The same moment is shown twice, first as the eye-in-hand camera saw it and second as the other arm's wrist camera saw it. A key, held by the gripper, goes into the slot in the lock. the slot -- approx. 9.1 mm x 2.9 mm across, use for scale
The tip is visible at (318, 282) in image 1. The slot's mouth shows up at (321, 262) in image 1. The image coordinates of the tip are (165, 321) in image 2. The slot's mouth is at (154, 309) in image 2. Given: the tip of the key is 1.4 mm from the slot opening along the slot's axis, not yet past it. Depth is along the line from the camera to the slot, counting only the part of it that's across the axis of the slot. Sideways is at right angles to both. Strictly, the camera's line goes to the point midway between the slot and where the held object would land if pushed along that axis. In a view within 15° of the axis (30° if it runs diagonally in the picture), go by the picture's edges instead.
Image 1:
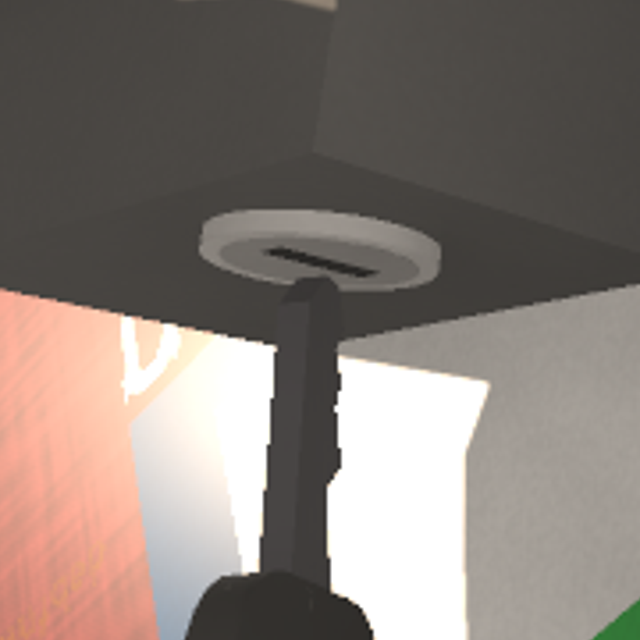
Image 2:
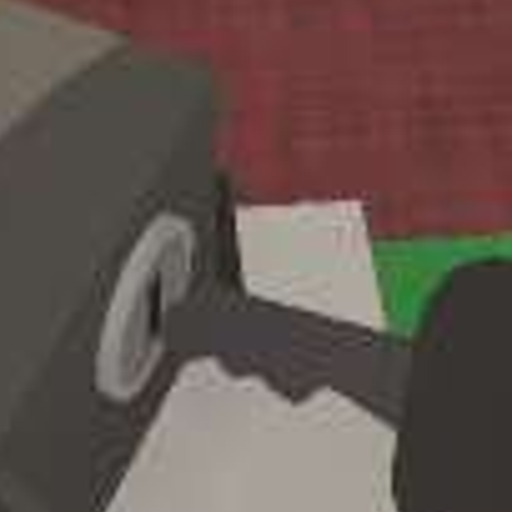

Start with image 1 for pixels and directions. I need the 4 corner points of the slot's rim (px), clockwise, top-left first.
(256, 252), (280, 246), (383, 272), (359, 277)
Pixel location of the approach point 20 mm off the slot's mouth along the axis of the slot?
(281, 531)
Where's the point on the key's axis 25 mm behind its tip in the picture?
(295, 619)
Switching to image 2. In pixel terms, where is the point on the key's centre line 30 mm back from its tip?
(485, 412)
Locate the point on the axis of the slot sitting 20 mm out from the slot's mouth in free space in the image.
(354, 391)
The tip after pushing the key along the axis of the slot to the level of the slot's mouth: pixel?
(151, 315)
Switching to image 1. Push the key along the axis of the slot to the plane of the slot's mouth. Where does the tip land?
(321, 264)
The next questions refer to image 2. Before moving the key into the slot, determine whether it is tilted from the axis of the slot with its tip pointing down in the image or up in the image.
Down
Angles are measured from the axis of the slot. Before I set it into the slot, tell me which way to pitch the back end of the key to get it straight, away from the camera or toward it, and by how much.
Toward the camera by 4°
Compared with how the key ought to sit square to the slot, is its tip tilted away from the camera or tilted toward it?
Toward it
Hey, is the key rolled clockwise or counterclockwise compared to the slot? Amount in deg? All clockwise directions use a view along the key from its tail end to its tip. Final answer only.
Clockwise, 34 degrees
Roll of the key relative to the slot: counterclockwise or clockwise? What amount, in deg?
Clockwise, 34 degrees
